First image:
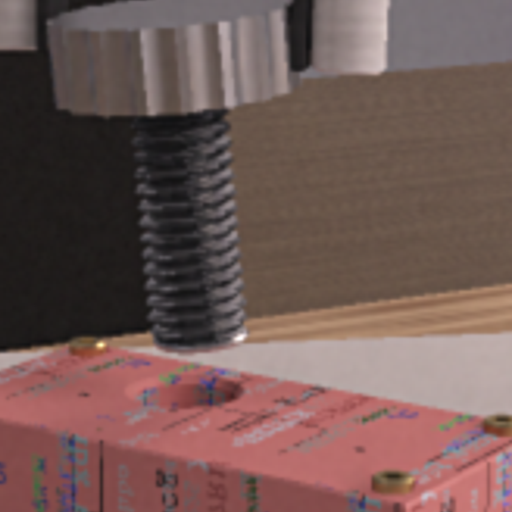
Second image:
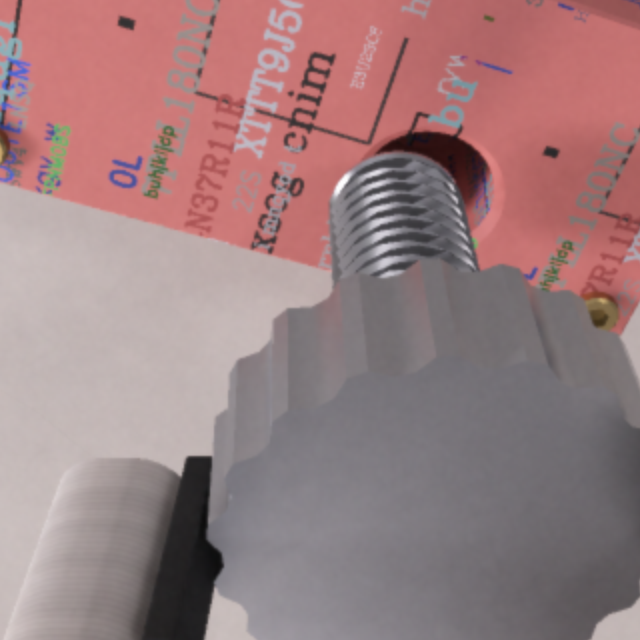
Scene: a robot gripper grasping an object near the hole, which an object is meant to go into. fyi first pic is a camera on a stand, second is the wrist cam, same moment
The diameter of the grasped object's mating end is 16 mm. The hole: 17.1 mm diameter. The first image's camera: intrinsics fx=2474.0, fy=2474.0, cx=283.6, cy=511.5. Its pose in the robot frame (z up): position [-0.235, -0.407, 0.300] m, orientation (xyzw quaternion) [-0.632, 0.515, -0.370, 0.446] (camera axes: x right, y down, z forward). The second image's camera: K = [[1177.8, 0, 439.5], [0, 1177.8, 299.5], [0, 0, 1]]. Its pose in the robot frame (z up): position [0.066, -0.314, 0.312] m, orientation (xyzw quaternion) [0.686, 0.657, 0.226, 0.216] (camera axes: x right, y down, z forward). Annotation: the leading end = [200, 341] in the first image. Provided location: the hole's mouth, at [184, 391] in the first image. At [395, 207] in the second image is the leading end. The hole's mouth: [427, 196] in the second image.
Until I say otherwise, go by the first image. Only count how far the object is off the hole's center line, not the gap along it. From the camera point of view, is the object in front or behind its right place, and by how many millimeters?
In front, 5.4 mm
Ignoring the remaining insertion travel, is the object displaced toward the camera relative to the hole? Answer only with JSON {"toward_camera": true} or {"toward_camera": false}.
{"toward_camera": true}
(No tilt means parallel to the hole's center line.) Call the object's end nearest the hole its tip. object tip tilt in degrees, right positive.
5
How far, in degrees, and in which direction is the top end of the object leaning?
5° to the left
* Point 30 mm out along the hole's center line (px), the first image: [183, 210]
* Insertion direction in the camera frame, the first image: [-0.01, 0.94, 0.33]
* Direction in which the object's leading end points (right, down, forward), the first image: [0.08, 0.94, 0.32]
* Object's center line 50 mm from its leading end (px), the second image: [443, 518]
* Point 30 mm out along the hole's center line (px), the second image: [432, 344]
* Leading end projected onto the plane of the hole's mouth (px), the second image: [395, 165]
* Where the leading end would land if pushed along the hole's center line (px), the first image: [200, 400]
